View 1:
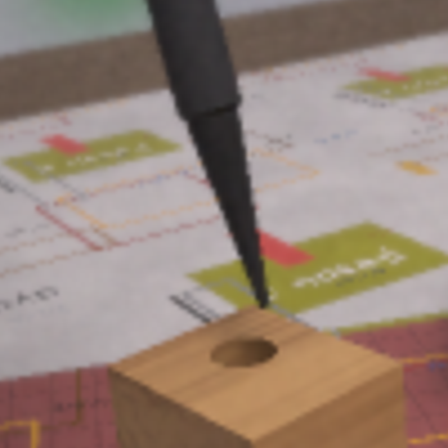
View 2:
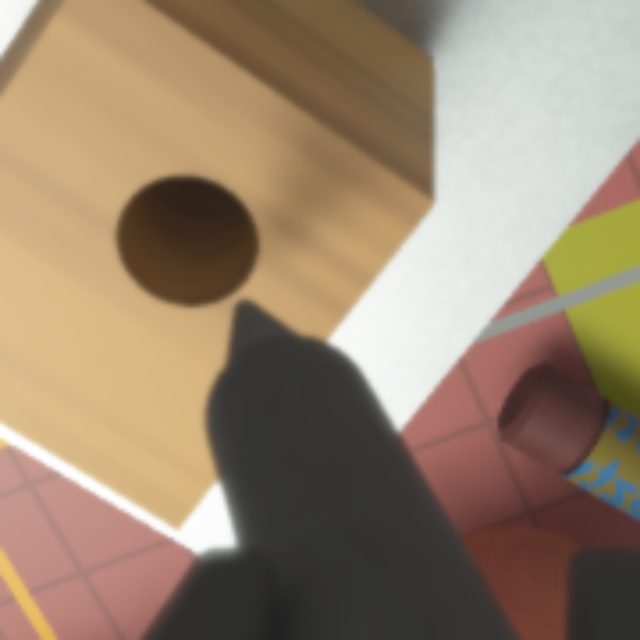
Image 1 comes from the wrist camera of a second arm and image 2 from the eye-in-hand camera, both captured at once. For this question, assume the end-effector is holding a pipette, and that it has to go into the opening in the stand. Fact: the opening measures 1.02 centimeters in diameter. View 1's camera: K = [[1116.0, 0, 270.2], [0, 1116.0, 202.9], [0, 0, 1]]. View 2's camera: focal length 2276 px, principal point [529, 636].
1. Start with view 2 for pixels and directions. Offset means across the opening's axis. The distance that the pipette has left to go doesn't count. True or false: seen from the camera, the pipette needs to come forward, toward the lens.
True
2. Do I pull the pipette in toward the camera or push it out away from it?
Pull it in toward the camera, 1.8 mm.
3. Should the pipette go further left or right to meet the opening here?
left
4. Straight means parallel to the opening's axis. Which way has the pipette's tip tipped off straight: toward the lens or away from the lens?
Away from the lens, by 15°.
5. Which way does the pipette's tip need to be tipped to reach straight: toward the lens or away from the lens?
Toward the lens, by 15°.
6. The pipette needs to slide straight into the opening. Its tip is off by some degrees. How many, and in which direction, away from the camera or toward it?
15 degrees, away from the camera.
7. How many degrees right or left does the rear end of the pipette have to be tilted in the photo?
6° left.
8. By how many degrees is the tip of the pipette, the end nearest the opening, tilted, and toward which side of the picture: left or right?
6° to the left
